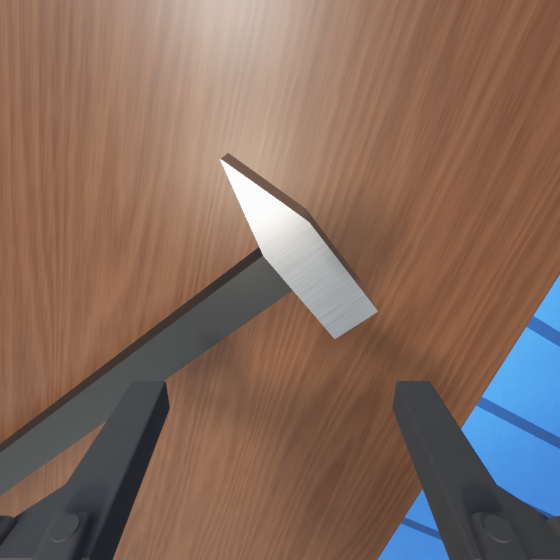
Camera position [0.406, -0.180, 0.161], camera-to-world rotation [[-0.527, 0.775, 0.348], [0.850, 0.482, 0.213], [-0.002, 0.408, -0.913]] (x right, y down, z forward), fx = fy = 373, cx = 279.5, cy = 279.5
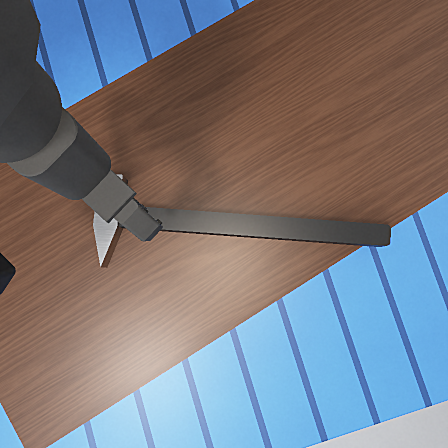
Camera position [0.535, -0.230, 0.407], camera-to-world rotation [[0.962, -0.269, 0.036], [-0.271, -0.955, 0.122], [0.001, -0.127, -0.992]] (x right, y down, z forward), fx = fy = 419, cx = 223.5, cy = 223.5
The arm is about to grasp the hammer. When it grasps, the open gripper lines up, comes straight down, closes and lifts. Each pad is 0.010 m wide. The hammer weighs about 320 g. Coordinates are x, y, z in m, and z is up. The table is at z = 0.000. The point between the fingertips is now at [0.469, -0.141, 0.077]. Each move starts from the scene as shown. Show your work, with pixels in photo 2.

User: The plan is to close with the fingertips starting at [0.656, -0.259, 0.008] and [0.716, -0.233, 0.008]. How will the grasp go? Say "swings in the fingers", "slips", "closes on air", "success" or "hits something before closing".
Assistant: Open fingertips: [355, 272] and [405, 228]
Their height above the table: 0.008 m
Way in: clear.
The fingers overlap it by 0.009 m from their tips.
They meet a corner or a slope.
That's too steep for friction to hold.
Answer: slips

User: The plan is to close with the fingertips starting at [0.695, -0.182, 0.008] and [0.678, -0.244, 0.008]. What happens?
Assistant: Open fingertips: [368, 184] and [372, 251]
Their height above the table: 0.008 m
Way in: clear.
The fingers overlap it by 0.009 m from their tips.
Width at the pads: 0.019 m
Once gripped, the pads press on it head-on.
Weight: about 320 g
Center of mass: [133, 214], 0.229 m horizontally from the middle of where it's gripped
That's more twist than the pads can resist.
Answer: It swings in the fingers, since they grip too far from its center of mass.

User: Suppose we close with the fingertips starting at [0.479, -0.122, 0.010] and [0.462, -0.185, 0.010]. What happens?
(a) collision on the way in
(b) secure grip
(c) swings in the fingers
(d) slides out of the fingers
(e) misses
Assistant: Open fingertips: [137, 185] and [135, 252]
Their height above the table: 0.010 m
Way in: clear.
The fingers overlap it by 0.007 m from their tips.
Width at the pads: 0.020 m
Once gripped, the pads press on it about 5° from head-on.
Weight: about 320 g
Center of mass: [133, 214], 0.004 m horizontally from the middle of where it's gripped
The pads can hold that.
Answer: b
